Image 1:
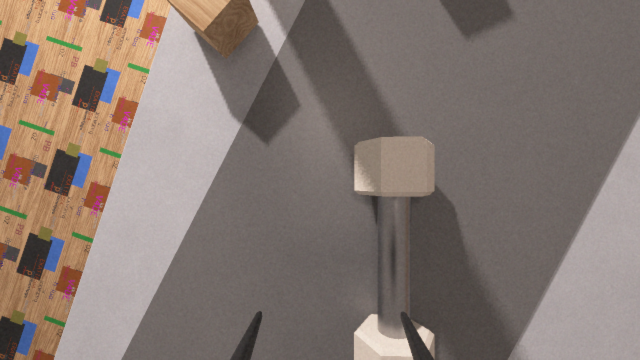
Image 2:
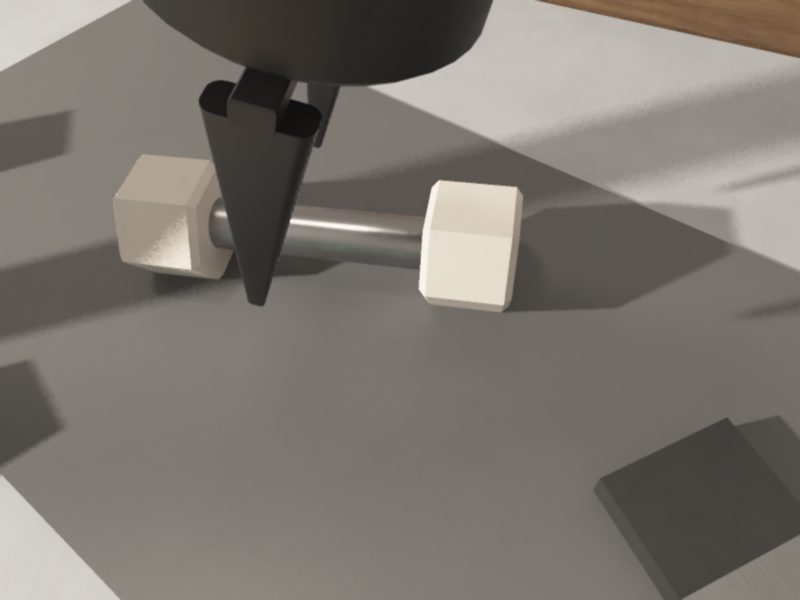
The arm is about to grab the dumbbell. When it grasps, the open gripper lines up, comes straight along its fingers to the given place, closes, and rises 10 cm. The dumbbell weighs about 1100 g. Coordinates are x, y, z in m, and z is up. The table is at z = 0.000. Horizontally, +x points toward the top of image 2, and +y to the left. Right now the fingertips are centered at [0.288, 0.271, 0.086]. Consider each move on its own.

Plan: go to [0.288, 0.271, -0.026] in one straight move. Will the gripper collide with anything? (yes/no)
yes

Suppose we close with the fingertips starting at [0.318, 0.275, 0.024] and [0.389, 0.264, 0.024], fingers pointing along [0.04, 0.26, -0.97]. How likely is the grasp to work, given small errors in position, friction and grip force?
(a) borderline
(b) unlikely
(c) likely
c

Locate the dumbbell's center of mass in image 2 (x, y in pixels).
[321, 233]
